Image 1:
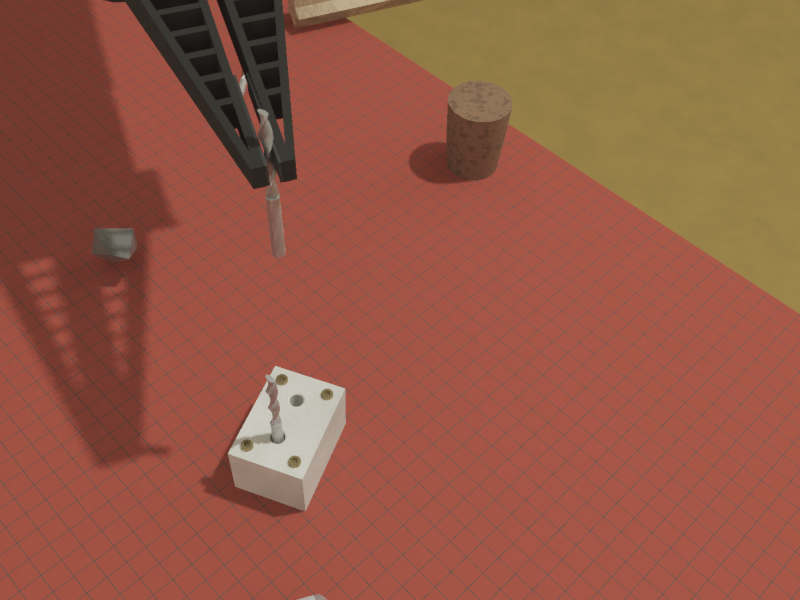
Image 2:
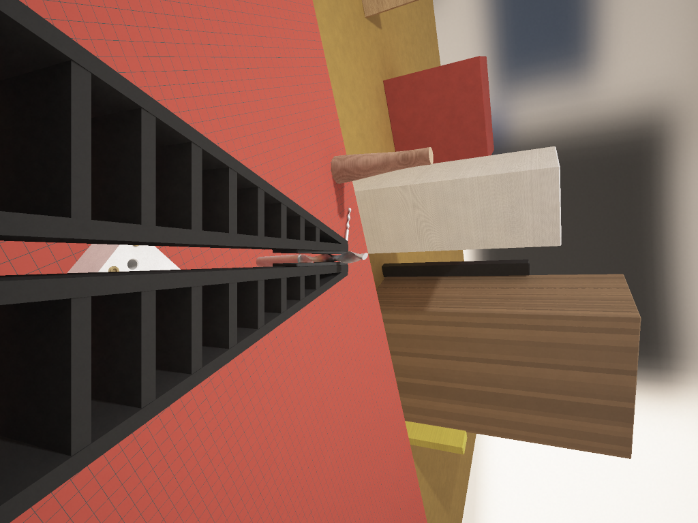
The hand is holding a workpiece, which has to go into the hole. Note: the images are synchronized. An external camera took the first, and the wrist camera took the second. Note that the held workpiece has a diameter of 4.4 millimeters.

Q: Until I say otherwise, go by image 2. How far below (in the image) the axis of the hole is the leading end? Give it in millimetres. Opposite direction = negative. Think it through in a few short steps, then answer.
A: Leading end at (259, 262), hole at (133, 264)
Gap along the axis ≈ 85.7 mm
Pushed straight in, it lands at (131, 266)
Its miss has a component of 1.9 px toward the bottom of the picture
Scale that way ≈ 1.89 px/mm
Offset = 1.9 / 1.89 = 1.0 mm
Answer: 1.0
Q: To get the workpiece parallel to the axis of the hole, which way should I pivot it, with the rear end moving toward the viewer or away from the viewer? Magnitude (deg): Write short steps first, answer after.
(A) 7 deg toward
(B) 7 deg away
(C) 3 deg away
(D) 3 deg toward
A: If it were straight, the workpiece would be seen about 50° from end-on
It's seen about 43° from end-on
Its rear end leans 50 - 43 = 7° toward the viewer, so its leading end points away from the viewer
Answer: B
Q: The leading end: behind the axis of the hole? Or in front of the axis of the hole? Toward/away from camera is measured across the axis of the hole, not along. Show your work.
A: Image 2: leading end at (259, 262), hole at (133, 264)
Image 1: leading end at (278, 254), hole at (296, 399)
Let g be the gap along the axis, d the offset away from image 2's camera, and s the offset downward in image 2
s ≈ 1.0 mm
In image 2 it looks 47.0 mm out along the axis: 0.56 g + 0.83 d = 47.0
In image 1 it looks 47.0 mm out along the axis: 0.54 g - 0.82 d - 0.17 s = 47.0
Solving: g = 85.6 mm, d = -1.1 mm
Answer: In front
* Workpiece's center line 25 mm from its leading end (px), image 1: (271, 192)
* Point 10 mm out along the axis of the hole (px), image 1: (295, 385)
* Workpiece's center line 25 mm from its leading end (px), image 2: (304, 259)
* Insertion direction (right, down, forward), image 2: [-0.89, 0.03, 0.45]
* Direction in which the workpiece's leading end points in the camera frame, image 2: [-0.84, 0.04, 0.55]
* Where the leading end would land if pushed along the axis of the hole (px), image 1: (293, 398)
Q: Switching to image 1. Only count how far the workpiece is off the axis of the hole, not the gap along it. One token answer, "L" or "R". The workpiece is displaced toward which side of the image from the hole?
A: L
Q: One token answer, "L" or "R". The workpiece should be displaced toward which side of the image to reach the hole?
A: R
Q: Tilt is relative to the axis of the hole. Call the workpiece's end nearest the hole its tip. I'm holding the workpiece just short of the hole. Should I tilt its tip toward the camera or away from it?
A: Away from the camera.
